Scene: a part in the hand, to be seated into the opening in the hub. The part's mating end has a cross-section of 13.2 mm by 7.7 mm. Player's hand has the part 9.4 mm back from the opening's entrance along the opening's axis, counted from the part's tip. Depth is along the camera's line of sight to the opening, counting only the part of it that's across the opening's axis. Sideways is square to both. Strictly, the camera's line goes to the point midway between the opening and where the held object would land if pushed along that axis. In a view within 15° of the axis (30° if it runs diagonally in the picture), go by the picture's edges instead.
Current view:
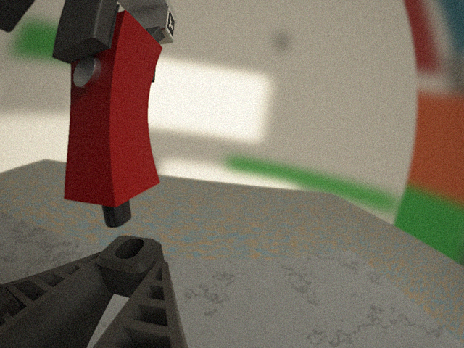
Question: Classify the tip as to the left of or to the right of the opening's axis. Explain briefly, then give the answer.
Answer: Tip at (119, 221), opening at (129, 247)
Gap along the axis ≈ 9.4 mm
Pushed straight in, it lands at (123, 242)
Its miss has a component of 4.4 px left
Scale that way ≈ 2.41 px/mm
Offset = 4.4 / 2.41 = 1.8 mm
Answer: left
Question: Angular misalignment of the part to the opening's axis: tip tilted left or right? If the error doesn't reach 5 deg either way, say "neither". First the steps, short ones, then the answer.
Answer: Tip at (119, 221)
50 mm back along its center line: (111, 86)
If it were straight, that would be at (110, 86)
The difference has a component of 1.5 px right
At about 2.62 px/mm, that's 1.5 / 2.62 = 0.6 mm
Its rear end leans asin(0.6 / 50) = 1° that way, so its tip points left
Answer: neither
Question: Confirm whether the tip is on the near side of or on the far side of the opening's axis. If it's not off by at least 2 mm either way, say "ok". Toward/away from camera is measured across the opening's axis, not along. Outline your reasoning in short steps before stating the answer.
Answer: Tip at (119, 221), opening at (129, 247)
Gap along the axis ≈ 9.4 mm
Pushed straight in, it lands at (123, 242)
Its miss has a component of 6.8 px to the far side
Scale that way ≈ 1.25 px/mm
Offset = 6.8 / 1.25 = 5.4 mm
Answer: far side
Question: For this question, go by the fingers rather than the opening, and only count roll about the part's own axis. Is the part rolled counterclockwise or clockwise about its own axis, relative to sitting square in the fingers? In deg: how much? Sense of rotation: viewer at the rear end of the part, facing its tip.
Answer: clockwise, 6 deg
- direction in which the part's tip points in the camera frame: [-0.01, 0.98, 0.18]
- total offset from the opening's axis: 5.8 mm
